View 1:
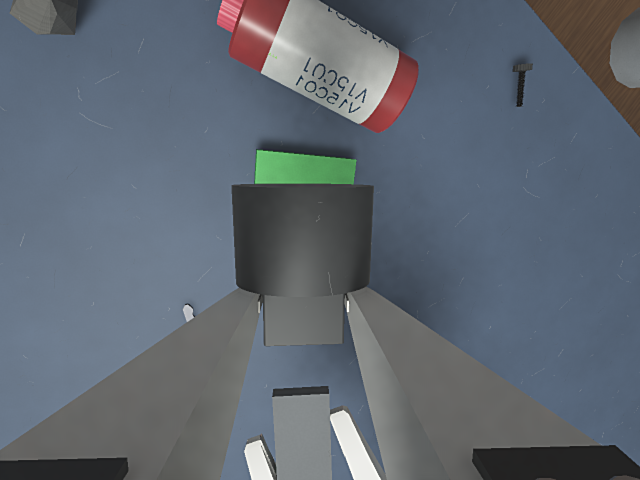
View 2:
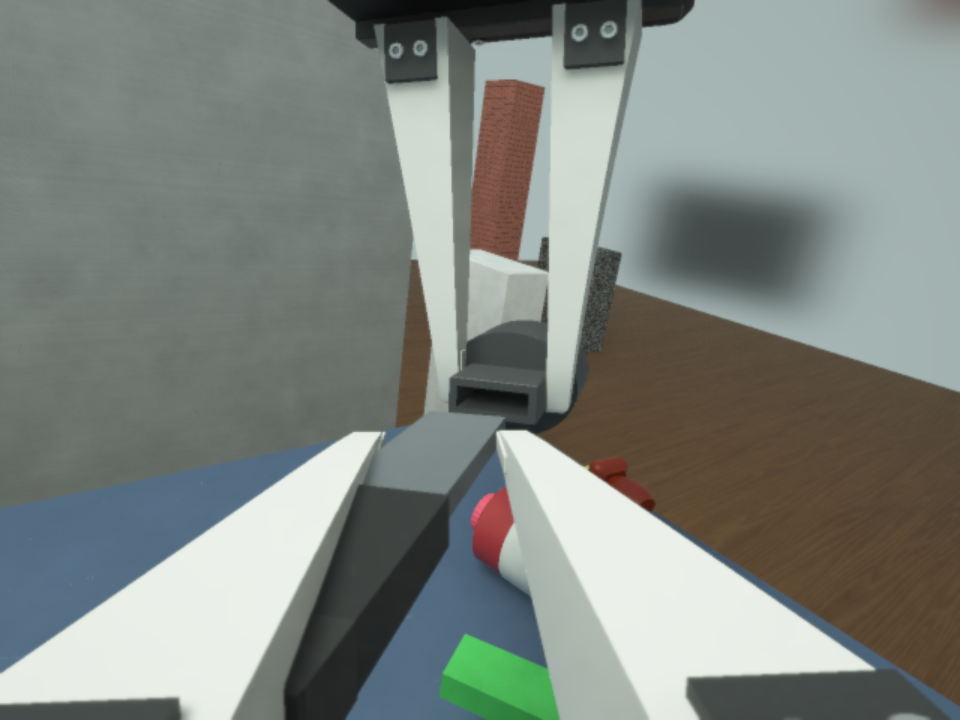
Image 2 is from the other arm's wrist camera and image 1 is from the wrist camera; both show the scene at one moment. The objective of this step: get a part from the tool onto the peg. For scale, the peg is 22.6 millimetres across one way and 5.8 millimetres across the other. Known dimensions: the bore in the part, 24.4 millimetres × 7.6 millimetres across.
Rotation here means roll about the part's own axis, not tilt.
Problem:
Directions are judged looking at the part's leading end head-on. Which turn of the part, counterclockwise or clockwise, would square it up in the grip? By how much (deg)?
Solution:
Counterclockwise, 2°
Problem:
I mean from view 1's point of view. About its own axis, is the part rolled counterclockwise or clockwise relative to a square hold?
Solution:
Counterclockwise
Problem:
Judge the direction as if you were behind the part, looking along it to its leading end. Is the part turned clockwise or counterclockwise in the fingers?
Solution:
Counterclockwise
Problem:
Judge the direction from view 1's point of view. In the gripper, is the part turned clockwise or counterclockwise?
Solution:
Counterclockwise
